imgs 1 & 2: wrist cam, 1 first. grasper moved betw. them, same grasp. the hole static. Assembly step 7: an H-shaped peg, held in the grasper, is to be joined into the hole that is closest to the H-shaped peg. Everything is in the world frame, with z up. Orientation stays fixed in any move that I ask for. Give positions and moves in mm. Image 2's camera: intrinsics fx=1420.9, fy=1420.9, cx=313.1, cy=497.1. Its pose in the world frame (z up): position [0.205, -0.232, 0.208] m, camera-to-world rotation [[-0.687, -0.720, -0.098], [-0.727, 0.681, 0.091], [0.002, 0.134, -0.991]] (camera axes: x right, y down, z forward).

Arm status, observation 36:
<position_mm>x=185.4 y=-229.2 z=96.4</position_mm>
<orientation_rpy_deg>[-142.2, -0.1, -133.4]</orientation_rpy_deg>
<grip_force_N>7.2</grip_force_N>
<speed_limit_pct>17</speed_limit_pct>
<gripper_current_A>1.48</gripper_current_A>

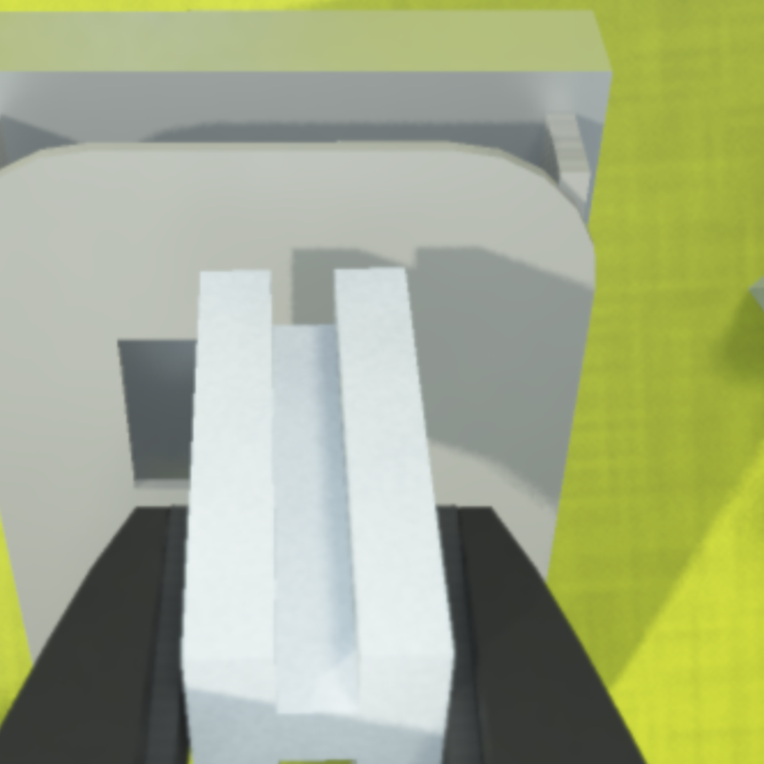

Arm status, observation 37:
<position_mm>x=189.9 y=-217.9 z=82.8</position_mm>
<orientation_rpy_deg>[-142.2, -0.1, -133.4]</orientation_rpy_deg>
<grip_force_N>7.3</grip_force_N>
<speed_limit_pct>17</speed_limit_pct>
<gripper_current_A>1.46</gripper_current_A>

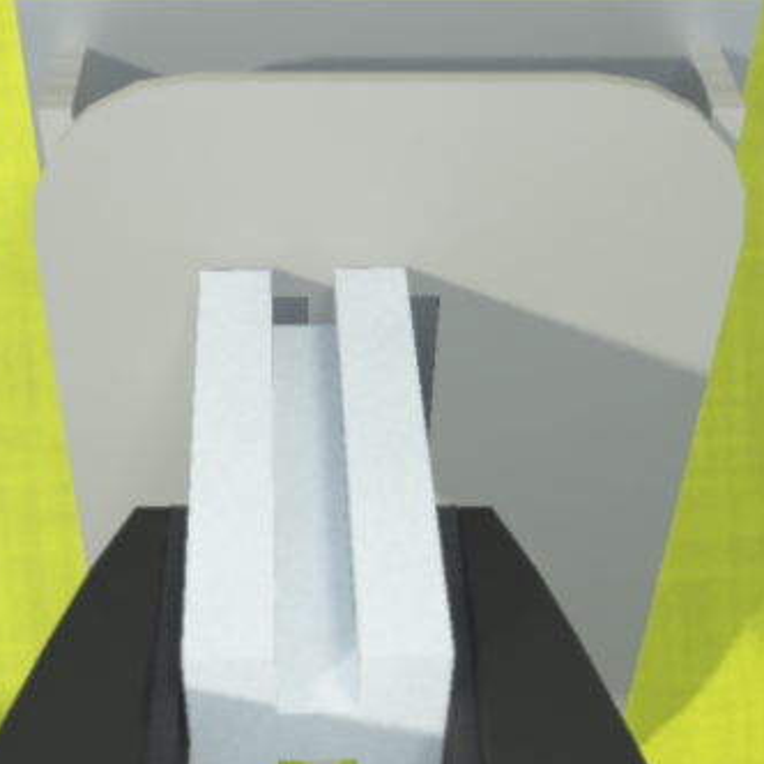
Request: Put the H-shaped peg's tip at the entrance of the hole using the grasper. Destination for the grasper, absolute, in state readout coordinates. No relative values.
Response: x=185.6 y=-217.0 z=79.4
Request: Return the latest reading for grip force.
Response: 7.3 N
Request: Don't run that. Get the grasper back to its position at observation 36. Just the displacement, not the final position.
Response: x=-4.5 y=-11.3 z=13.6
